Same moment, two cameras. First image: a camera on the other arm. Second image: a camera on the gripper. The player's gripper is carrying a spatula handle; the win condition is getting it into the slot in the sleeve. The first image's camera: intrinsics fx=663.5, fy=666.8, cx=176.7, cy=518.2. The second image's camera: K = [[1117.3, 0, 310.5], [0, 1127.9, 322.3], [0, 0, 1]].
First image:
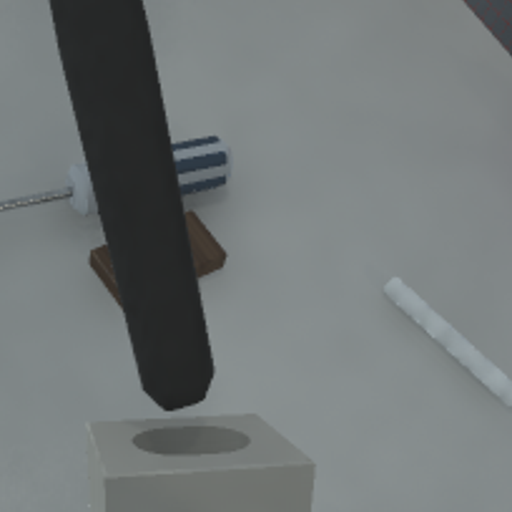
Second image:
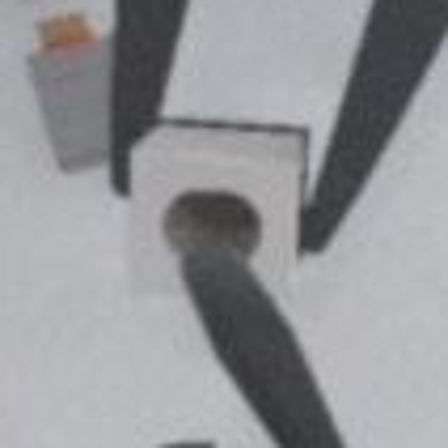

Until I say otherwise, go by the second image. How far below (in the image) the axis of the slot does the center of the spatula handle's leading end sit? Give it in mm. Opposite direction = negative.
+5.3
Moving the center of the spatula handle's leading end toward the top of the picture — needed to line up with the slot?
yes
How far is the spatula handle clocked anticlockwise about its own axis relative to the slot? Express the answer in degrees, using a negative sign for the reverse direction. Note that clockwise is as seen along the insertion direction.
+6
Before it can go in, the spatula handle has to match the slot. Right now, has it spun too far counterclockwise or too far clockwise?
counterclockwise
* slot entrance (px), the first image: (191, 439)
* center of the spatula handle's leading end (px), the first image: (183, 402)
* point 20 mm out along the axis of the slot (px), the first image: (194, 312)
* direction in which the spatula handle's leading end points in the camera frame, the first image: [0.21, 0.86, 0.47]
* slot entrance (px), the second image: (212, 228)
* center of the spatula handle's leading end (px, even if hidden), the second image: (209, 261)
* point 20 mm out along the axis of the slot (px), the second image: (200, 253)
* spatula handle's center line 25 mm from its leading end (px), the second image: (229, 297)
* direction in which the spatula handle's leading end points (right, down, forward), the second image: [-0.22, -0.29, 0.93]
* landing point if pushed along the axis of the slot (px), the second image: (211, 255)
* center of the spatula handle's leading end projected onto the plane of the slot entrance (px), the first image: (183, 430)
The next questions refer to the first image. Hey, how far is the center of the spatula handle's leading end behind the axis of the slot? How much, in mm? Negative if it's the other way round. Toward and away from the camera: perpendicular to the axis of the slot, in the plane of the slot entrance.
+5.1
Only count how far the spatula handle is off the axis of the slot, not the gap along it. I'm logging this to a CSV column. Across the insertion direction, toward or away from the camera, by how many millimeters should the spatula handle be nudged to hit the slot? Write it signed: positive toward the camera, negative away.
5.1
